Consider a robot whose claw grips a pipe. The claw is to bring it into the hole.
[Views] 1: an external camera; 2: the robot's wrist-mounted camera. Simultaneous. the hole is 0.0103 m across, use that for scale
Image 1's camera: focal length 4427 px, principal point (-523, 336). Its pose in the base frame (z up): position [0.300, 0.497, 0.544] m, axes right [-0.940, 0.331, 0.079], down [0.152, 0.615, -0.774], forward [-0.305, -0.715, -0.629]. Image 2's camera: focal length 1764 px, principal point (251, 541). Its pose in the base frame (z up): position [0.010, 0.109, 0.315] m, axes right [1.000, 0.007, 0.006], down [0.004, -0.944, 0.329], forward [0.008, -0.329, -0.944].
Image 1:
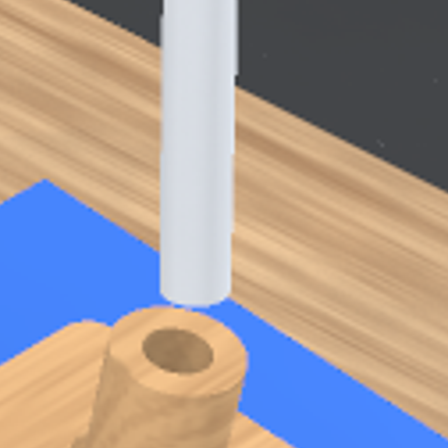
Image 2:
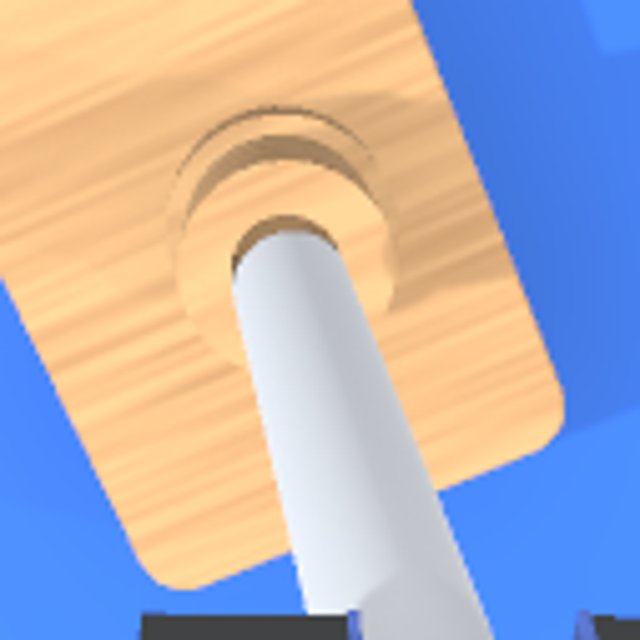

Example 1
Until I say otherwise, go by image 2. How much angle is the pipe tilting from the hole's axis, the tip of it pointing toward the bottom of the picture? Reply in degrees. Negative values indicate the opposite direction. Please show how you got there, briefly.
Tip at (291, 287)
50 mm back along its center line: (385, 589)
If it were straight, that would be at (314, 450)
The difference has a component of 144.8 px toward the bottom of the picture
At about 15.84 px/mm, that's 144.8 / 15.84 = 9.1 mm
Its rear end leans asin(9.1 / 50) = 10° that way, so its tip points toward the top of the picture
Final answer: -10
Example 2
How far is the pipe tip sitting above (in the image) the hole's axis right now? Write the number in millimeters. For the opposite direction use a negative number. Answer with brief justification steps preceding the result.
Tip at (291, 287), hole at (286, 270)
Gap along the axis ≈ 11.9 mm
Pushed straight in, it lands at (287, 262)
Its miss has a component of 7.9 px toward the top of the picture
Scale that way ≈ 10.81 px/mm
Offset = 7.9 / 10.81 = 0.7 mm
Final answer: +0.7
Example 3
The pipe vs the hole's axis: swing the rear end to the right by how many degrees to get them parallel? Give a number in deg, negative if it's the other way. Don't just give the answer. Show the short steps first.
Tip at (291, 287)
50 mm back along its center line: (385, 589)
If it were straight, that would be at (314, 450)
The difference has a component of 75.1 px to the right
At about 16.83 px/mm, that's 75.1 / 16.83 = 4.5 mm
Its rear end leans asin(4.5 / 50) = 5° that way, so its tip points to the left
Final answer: -5
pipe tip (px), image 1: (194, 288)
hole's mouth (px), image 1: (177, 351)
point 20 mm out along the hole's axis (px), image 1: (203, 239)
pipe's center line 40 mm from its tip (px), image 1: (199, 33)
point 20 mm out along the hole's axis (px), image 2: (292, 315)
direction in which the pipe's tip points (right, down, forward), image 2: [-0.10, -0.49, 0.86]
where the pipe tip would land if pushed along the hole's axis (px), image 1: (179, 354)
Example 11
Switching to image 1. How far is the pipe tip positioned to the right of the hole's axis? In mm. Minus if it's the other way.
+0.4
